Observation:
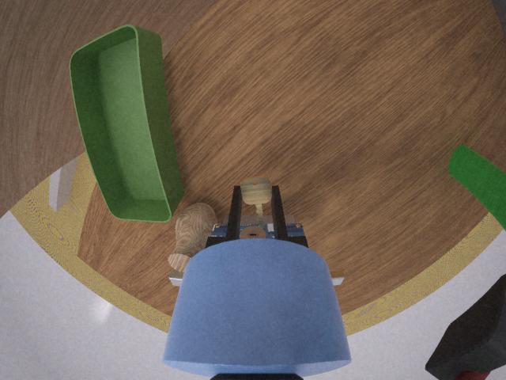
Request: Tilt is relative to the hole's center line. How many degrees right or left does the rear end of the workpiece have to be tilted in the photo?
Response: 5° right.
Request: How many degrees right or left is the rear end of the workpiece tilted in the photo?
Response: 5° left.
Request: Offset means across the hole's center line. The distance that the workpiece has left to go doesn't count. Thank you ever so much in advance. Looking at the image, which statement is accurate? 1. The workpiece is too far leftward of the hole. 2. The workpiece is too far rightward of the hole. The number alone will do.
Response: 2
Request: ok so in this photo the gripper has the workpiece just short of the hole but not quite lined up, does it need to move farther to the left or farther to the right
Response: farther to the left
